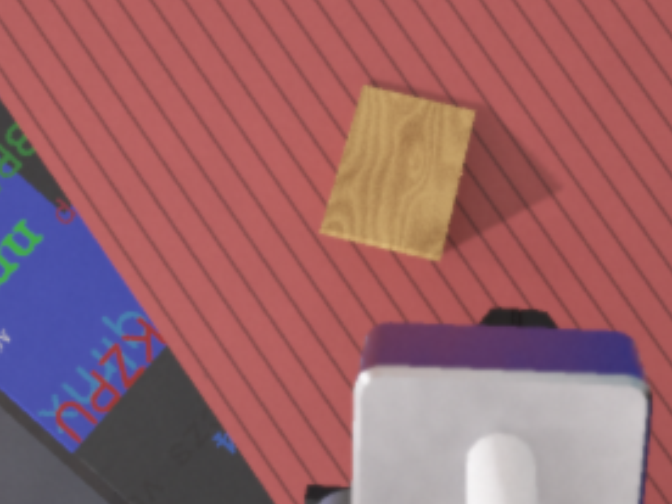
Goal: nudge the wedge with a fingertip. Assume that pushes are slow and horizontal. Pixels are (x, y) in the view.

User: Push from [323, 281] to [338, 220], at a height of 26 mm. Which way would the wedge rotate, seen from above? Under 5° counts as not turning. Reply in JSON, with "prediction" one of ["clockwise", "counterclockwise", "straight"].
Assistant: {"prediction": "clockwise"}
